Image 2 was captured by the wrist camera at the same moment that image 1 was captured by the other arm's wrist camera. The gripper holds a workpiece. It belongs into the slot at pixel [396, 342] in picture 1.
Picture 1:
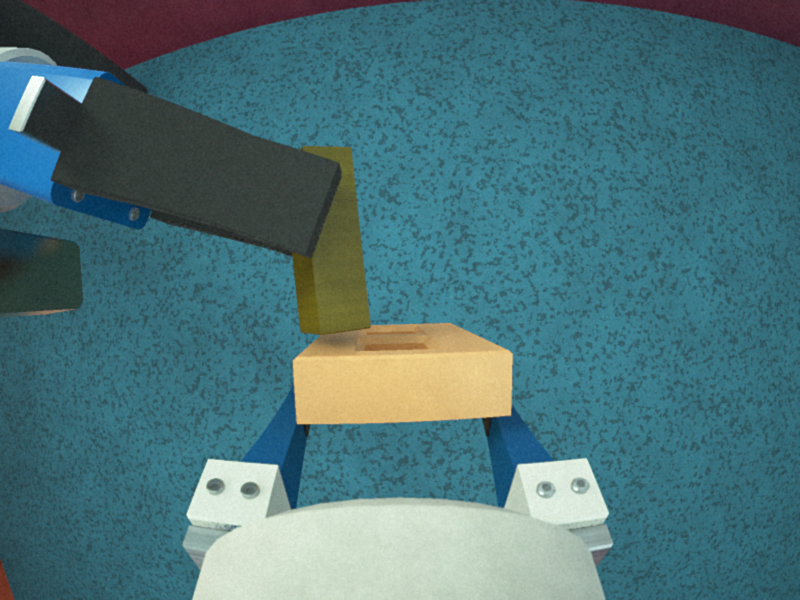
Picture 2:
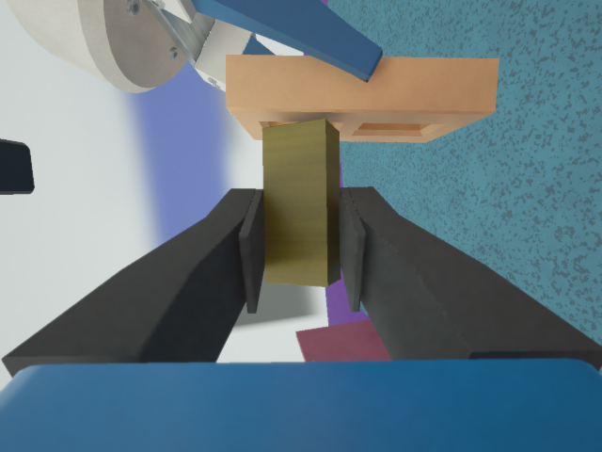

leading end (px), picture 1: [333, 330]
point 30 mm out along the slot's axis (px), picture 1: [393, 235]
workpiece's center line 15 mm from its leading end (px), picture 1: [327, 277]
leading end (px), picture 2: [301, 129]
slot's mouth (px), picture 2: [301, 128]
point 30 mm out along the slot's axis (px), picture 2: [300, 207]
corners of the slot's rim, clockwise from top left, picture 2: [265, 122], [337, 123], [332, 134], [270, 133]
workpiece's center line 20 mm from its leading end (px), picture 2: [302, 190]
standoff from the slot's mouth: 3.7 mm
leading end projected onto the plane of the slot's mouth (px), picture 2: [301, 117]
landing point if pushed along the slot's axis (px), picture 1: [334, 343]
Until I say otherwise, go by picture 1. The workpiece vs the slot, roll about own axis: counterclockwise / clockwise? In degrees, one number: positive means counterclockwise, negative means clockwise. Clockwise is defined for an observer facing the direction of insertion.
23.7
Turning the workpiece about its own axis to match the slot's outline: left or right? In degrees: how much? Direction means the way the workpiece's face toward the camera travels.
23.7 degrees left
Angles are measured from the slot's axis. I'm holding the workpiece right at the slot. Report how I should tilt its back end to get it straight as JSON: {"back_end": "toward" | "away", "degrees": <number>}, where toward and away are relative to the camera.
{"back_end": "toward", "degrees": 1.8}
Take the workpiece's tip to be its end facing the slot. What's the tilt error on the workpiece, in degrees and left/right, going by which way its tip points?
5.1° right
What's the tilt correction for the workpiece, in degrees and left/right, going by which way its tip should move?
5.1° left
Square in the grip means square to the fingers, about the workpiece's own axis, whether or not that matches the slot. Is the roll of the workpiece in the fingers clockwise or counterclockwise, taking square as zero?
counterclockwise
